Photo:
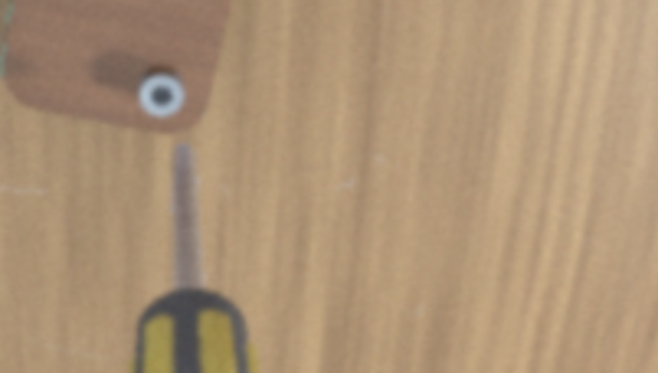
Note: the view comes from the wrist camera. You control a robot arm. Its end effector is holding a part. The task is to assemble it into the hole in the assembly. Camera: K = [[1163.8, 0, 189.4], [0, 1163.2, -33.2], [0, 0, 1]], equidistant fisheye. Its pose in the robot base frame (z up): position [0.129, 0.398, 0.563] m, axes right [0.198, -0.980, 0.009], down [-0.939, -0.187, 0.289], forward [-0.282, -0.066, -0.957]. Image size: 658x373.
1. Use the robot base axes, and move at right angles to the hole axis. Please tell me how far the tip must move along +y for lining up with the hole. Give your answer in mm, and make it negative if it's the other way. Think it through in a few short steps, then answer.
Move right ≈ -4.6 mm, along [0.18, -0.98, 0.00]
Move to the far side ≈ -6.6 mm, along [-0.98, -0.18, 0.00]
y: -4.6 × -0.98 + -6.6 × -0.18 = 5.7 mm
Final answer: +5.7

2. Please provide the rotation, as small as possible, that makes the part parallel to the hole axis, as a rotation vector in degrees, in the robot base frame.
[-1, -1, 0]

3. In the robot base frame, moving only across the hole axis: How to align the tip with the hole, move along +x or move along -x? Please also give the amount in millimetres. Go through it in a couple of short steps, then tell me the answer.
Move right ≈ -4.6 mm, along [0.18, -0.98, 0.00]
Move to the far side ≈ -6.6 mm, along [-0.98, -0.18, 0.00]
x: -4.6 × 0.18 + -6.6 × -0.98 = 5.6 mm
Final answer: +x, 5.6 mm

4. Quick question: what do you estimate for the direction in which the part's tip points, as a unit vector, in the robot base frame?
[-0.02, 0.01, -1.00]

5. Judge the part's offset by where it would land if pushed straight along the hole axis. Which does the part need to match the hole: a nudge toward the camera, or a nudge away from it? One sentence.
It needs a nudge toward the camera.

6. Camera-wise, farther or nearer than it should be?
Farther

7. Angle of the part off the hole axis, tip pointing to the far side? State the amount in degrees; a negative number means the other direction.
+1

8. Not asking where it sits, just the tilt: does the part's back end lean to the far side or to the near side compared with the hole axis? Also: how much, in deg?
near side, 1 degree

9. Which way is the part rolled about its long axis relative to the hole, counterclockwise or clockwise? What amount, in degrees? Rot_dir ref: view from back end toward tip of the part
Hard to tell from this view: probably between 5 degrees counterclockwise and 41 degrees counterclockwise. A closer look or another angle would help.

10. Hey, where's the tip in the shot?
(183, 153)

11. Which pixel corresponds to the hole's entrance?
(161, 96)

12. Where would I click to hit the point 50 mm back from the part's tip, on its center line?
(189, 285)

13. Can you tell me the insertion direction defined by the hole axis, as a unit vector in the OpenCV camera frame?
[-0.01, -0.29, 0.96]

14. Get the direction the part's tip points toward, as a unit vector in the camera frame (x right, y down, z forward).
[-0.02, -0.28, 0.96]

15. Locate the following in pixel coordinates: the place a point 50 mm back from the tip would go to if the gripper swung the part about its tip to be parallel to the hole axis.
(184, 289)

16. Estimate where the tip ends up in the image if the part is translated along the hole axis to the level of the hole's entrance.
(183, 125)
